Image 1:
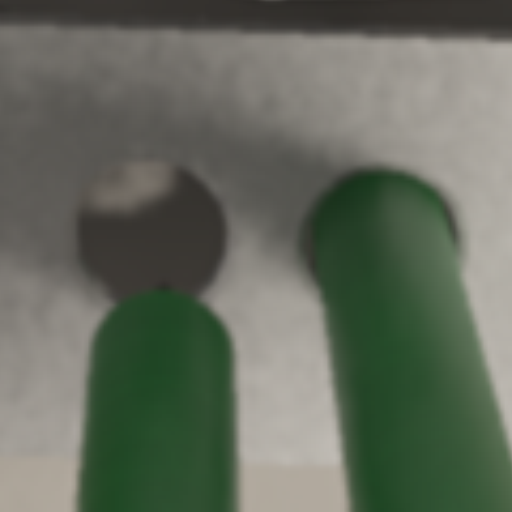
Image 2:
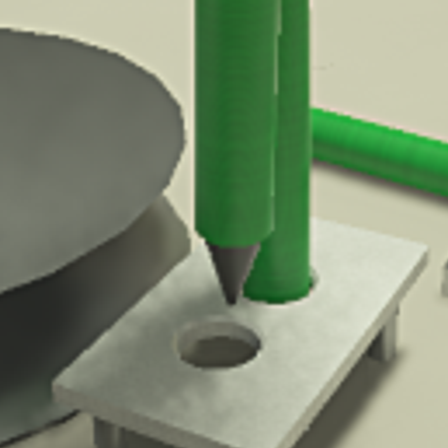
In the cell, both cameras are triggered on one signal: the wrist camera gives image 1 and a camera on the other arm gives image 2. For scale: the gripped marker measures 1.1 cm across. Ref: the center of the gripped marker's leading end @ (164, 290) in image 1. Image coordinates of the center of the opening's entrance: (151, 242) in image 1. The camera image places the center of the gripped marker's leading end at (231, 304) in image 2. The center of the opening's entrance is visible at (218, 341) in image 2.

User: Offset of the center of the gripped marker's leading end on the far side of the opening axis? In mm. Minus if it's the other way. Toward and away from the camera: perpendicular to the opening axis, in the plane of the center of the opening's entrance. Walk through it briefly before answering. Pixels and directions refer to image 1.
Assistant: Image 1: leading end at (164, 290), opening at (151, 242)
Image 2: leading end at (231, 304), opening at (218, 341)
Let g be the gap along the axis, d the offset away from image 1's camera, and s the offset to the right in image 1
s ≈ 1.2 mm
In image 1 it looks 3.6 mm out along the axis: 0.31 g + 0.95 d - 0.01 s = 3.6
In image 2 it looks 5.3 mm out along the axis: 0.81 g - 0.31 d + 0.5 s = 5.3
Solving: g = 6.5 mm, d = 1.7 mm
Answer: 1.7
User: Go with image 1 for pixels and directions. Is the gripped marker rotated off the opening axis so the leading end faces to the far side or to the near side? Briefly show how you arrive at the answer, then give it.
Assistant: If it were straight, the gripped marker would be seen about 19° from end-on
It's seen about 22° from end-on
Its rear end leans 22 - 19 = 3° to the far side, so its leading end points to the near side
Answer: near side
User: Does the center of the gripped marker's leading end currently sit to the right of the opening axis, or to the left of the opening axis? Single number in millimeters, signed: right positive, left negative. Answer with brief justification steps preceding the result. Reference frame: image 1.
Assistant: Leading end at (164, 290), opening at (151, 242)
Gap along the axis ≈ 6.5 mm
Pushed straight in, it lands at (165, 263)
Its miss has a component of 14.4 px right
Scale that way ≈ 12.43 px/mm
Offset = 14.4 / 12.43 = 1.2 mm
Answer: 1.2
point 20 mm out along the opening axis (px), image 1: (147, 331)
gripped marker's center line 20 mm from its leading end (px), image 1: (161, 399)
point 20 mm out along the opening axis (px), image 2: (214, 225)
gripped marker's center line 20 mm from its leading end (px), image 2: (234, 185)
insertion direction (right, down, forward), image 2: [0.07, 0.91, 0.41]
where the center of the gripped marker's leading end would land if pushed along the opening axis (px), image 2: (232, 340)
